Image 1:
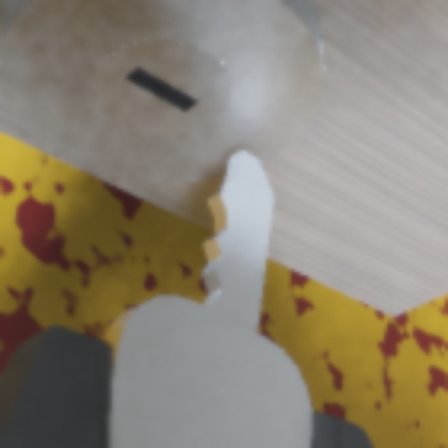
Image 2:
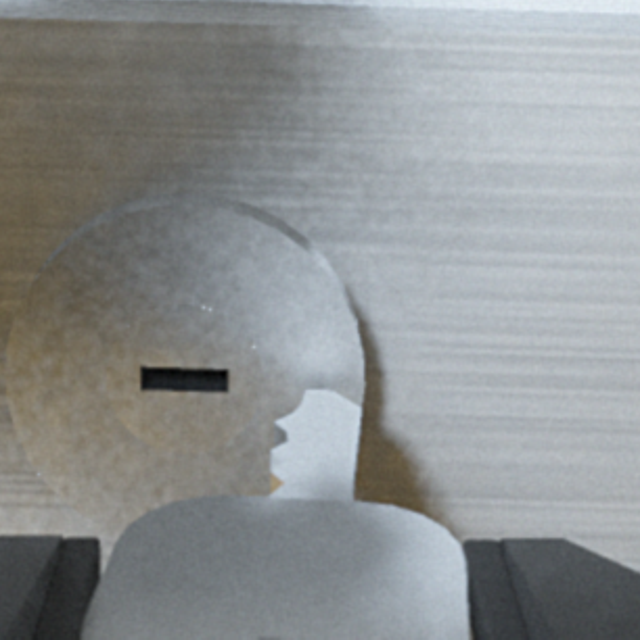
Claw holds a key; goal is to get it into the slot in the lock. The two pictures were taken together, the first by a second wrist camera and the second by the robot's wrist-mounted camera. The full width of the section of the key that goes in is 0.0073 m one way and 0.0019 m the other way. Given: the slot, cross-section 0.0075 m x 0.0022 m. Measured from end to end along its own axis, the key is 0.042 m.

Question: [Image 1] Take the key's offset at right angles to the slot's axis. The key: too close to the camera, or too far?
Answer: Too far

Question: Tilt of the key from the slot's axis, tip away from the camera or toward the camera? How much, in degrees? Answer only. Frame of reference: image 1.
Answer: 0°

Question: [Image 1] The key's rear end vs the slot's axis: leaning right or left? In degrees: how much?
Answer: Left, 8°

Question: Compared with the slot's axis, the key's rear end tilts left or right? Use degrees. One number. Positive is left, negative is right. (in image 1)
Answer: 8

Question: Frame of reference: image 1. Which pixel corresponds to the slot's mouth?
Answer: [162, 89]

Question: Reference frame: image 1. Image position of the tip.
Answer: [244, 158]

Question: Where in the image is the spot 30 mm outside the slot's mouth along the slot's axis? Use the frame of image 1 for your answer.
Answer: [159, 382]

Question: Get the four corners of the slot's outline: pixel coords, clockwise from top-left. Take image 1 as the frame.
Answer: [123, 77], [137, 65], [199, 101], [185, 112]

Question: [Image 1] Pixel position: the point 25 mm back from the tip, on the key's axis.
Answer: [213, 384]

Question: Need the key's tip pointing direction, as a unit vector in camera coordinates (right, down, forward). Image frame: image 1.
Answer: [0.12, -0.92, 0.36]

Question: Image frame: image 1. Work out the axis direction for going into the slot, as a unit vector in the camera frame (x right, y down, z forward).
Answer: [-0.02, -0.93, 0.37]

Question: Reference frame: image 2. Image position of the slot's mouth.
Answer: [184, 379]

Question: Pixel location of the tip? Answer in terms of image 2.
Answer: [319, 400]

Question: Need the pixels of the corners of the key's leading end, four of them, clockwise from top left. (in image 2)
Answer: [306, 389], [332, 390], [332, 411], [306, 410]

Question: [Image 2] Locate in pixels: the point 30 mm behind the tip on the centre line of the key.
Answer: [281, 607]

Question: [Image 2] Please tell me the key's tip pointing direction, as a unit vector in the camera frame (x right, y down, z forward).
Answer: [0.11, -0.26, 0.96]

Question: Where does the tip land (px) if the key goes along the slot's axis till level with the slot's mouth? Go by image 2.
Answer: [318, 392]

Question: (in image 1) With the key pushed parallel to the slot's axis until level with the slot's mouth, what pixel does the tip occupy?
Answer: [244, 143]

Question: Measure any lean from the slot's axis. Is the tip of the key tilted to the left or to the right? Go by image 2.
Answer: The tip is tilted to the right.

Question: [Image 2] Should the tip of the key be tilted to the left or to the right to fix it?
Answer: The tip should be tilted to the left.

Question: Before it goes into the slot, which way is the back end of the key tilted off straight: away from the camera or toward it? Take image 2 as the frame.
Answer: The back end is tilted 6° away from the camera.
